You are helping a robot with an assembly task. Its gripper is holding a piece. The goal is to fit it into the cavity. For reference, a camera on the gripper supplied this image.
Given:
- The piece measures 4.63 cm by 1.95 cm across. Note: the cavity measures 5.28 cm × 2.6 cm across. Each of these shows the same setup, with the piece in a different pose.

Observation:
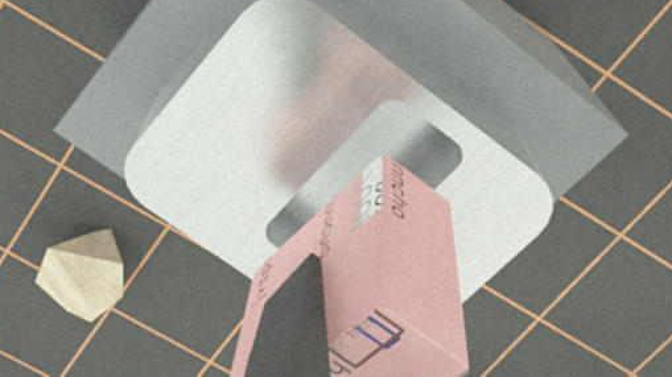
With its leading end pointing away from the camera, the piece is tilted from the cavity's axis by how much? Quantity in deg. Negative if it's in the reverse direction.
-5

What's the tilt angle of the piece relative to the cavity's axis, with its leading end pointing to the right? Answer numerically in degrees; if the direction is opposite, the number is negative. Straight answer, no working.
5

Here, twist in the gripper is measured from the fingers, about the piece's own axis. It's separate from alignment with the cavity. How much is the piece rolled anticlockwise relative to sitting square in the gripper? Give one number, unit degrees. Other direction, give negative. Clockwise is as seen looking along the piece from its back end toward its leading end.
0

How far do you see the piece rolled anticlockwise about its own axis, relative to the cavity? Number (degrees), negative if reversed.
0

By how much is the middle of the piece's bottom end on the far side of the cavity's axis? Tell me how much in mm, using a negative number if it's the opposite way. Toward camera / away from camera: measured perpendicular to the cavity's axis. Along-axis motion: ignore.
-4.3
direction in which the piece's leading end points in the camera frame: [0.14, -0.40, 0.90]
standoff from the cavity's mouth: 24.1 mm

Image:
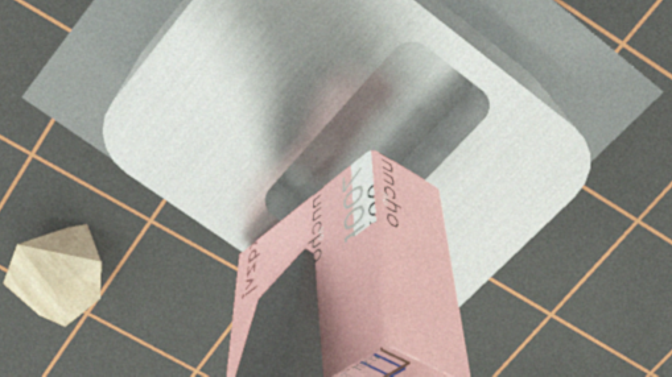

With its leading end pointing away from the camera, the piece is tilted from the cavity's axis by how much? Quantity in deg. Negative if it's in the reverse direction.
-18

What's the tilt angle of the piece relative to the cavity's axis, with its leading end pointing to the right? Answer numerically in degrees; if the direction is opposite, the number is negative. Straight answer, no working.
4

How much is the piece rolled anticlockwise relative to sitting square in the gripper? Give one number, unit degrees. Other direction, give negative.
-1

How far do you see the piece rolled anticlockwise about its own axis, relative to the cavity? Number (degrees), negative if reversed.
0

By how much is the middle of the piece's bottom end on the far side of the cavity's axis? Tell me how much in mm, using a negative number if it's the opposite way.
11.4
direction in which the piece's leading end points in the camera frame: [0.04, -0.58, 0.81]
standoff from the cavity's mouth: 7.8 mm
